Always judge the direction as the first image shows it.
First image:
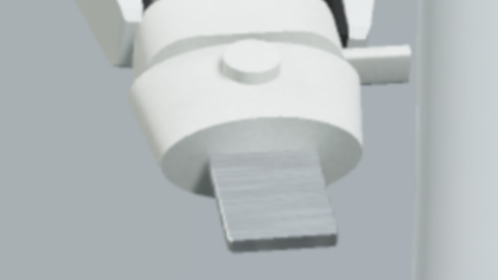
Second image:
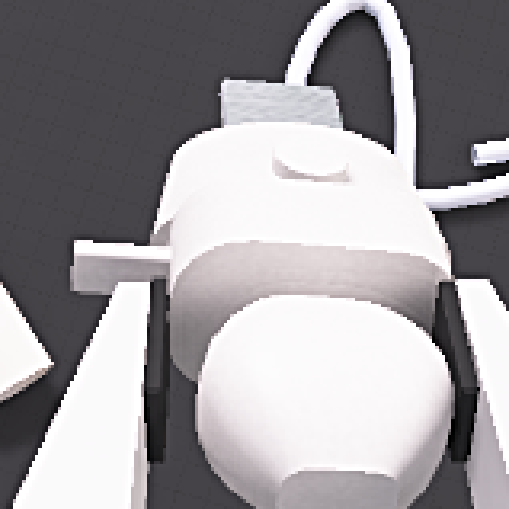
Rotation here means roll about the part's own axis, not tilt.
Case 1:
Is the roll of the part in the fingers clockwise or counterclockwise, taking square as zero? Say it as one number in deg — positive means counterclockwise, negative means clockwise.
+7.4

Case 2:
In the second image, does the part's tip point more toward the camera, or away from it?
Away
